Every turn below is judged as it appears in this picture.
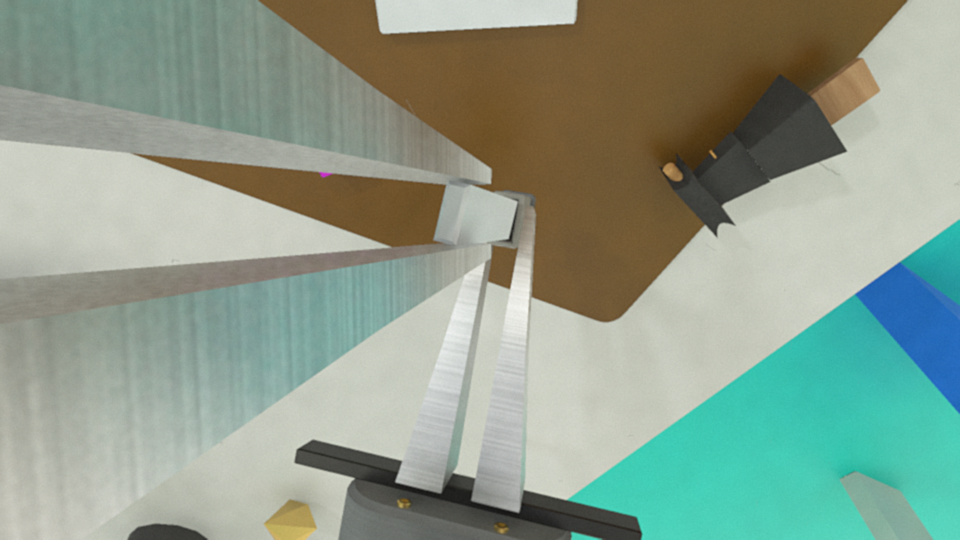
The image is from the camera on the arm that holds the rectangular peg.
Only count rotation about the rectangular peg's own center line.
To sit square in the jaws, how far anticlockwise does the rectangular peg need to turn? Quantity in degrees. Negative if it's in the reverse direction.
13.8
